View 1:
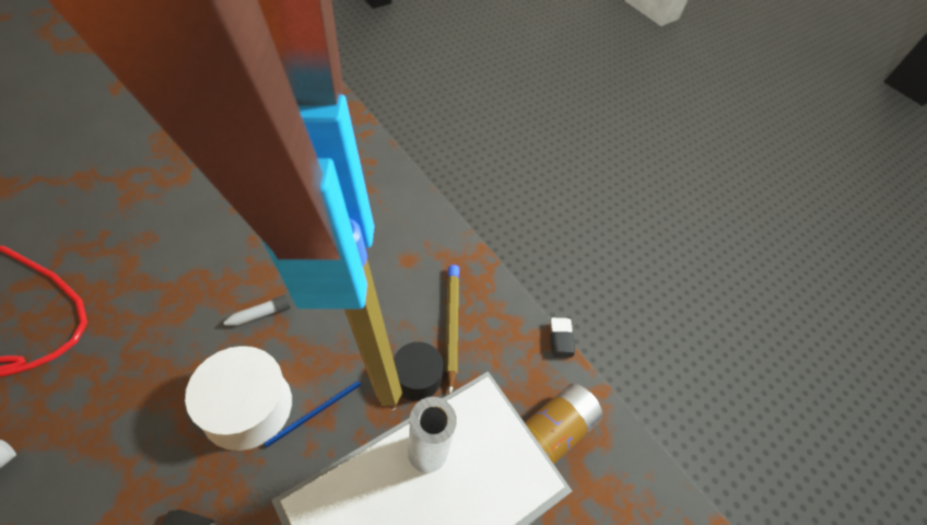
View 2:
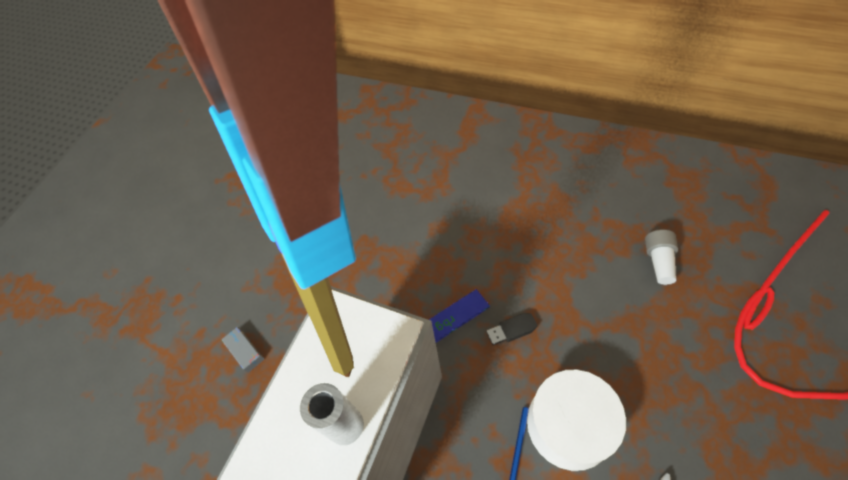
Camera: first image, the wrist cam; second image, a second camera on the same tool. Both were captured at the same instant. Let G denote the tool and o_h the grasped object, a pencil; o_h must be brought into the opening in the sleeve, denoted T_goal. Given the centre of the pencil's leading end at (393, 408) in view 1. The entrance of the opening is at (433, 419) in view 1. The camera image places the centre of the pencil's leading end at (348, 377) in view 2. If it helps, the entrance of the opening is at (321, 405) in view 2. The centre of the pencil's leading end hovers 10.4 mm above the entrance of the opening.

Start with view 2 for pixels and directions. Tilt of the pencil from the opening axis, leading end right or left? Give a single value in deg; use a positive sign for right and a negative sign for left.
-5
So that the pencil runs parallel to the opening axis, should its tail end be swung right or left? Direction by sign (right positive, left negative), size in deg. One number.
-5
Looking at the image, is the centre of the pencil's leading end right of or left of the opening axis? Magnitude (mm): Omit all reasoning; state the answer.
13.4 mm right
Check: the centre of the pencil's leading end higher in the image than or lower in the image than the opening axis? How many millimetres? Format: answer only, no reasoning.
8.9 mm higher
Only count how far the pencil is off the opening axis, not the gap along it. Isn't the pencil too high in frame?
Yes
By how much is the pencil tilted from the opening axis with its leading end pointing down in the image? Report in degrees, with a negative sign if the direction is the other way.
4
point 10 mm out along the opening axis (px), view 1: (434, 411)
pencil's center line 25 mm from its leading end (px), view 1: (385, 384)
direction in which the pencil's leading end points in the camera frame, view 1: [0.00, 0.57, 0.82]
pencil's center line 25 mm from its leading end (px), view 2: (340, 355)
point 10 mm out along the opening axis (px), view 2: (315, 399)
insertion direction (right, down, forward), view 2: [0.08, 0.51, 0.85]
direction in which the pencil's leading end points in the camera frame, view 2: [0.00, 0.57, 0.82]
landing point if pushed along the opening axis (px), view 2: (353, 383)
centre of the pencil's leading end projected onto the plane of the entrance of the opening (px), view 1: (393, 417)
